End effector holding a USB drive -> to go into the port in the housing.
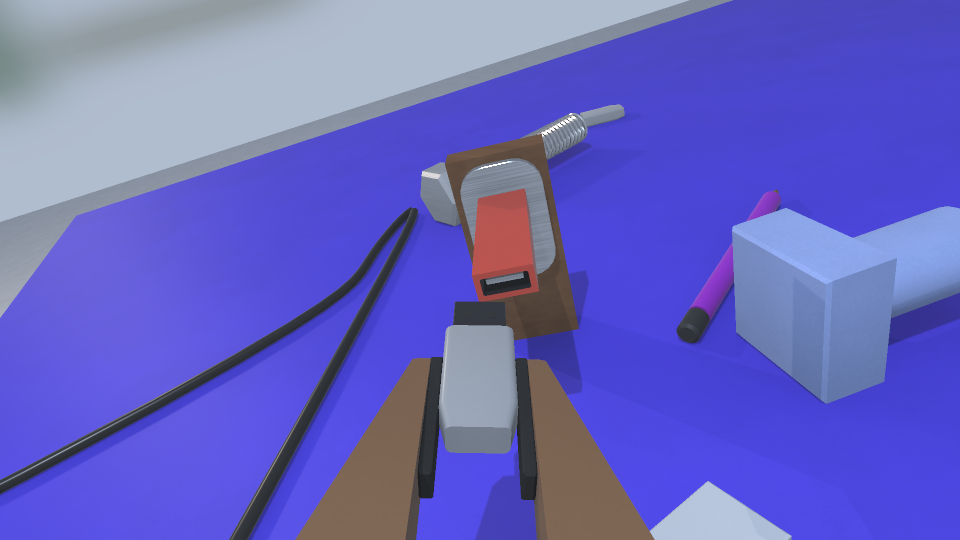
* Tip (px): (479, 308)
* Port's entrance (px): (505, 283)

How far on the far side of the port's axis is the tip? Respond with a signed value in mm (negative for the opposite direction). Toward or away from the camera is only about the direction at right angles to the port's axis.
+1.4

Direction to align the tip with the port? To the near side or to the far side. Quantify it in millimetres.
1.4 mm to the near side

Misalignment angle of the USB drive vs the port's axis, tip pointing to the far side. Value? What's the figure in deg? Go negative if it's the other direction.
-2

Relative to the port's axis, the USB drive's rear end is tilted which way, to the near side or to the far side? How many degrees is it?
2° to the far side

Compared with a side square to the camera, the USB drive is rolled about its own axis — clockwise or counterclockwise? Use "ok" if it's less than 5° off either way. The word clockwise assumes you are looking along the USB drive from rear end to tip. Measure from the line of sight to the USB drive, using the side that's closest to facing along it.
ok
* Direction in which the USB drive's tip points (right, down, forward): [0.01, -0.52, 0.86]
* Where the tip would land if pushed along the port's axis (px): (480, 287)
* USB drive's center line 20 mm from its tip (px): (479, 362)

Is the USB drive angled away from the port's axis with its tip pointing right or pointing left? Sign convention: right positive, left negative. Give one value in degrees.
-1

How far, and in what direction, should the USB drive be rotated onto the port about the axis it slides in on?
14 degrees counterclockwise

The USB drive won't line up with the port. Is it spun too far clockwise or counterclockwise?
It's spun 14° too far clockwise.

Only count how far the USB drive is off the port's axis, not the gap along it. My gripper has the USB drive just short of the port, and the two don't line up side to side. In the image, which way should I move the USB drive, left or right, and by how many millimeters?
Right, 6.2 mm
